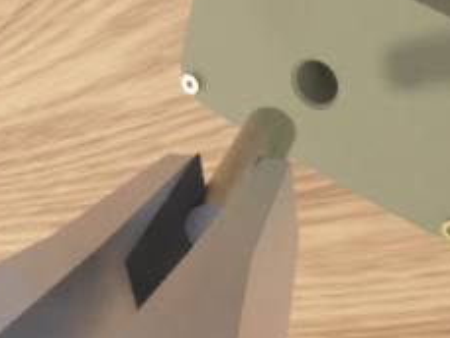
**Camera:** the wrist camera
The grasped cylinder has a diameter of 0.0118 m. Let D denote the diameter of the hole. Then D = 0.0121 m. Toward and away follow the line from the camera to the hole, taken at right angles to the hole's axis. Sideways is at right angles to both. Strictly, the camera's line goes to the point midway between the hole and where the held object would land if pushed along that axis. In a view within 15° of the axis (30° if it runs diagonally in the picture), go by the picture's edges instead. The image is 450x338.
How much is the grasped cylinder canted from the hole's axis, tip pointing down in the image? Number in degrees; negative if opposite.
-12
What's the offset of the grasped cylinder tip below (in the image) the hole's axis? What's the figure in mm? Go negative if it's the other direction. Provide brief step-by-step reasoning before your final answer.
Tip at (270, 130), hole at (314, 83)
Gap along the axis ≈ 23.4 mm
Pushed straight in, it lands at (320, 91)
Its miss has a component of 9.8 px down in the image
Scale that way ≈ 4.01 px/mm
Offset = 9.8 / 4.01 = 2.4 mm
=> +2.4
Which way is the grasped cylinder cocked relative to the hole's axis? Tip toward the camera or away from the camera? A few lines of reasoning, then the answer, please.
Tip at (270, 130)
20 mm back along its center line: (247, 174)
If it were straight, that would be at (219, 170)
The difference has a component of 16.1 px toward the camera
At about 3.32 px/mm, that's 16.1 / 3.32 = 4.8 mm
Its rear end leans asin(4.8 / 20) = 14° that way, so its tip points away from the camera
=> away
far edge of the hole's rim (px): (300, 95)
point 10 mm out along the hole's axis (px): (294, 99)
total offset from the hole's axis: 2.5 mm
